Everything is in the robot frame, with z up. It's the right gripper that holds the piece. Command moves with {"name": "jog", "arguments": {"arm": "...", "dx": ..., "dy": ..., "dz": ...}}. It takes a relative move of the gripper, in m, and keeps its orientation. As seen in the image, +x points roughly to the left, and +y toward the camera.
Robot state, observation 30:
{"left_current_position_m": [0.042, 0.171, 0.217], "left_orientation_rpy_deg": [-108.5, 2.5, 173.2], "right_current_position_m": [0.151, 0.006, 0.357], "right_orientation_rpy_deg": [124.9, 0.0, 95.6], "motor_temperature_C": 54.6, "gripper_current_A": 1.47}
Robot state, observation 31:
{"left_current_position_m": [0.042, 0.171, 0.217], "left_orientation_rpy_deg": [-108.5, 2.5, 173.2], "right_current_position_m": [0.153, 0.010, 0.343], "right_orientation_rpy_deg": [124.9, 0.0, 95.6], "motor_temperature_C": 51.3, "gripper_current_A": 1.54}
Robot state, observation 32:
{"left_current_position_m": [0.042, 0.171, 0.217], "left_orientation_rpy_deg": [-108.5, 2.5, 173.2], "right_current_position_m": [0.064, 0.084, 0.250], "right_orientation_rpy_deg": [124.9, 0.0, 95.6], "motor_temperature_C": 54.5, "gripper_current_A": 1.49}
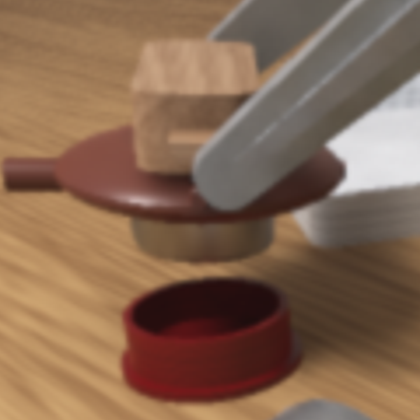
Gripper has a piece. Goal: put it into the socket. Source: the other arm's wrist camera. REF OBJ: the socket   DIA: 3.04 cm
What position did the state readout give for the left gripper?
[0.042, 0.171, 0.217]
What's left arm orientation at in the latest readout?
[-108.5, 2.5, 173.2]
